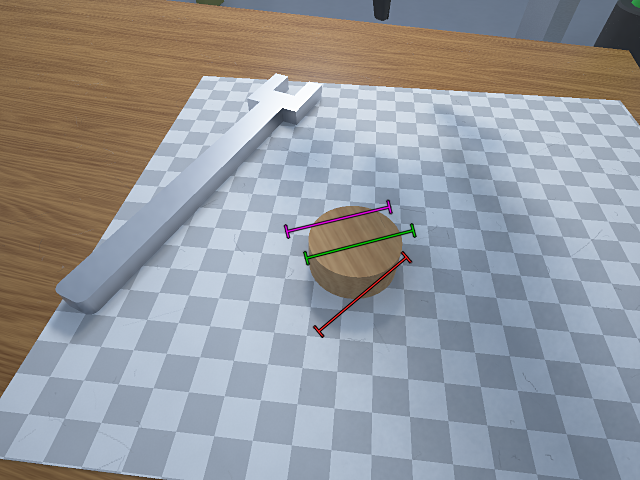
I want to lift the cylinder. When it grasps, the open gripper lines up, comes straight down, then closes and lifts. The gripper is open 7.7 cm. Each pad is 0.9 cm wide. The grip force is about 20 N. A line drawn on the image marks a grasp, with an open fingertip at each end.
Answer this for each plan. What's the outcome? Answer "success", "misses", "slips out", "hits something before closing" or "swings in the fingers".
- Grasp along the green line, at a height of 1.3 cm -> success
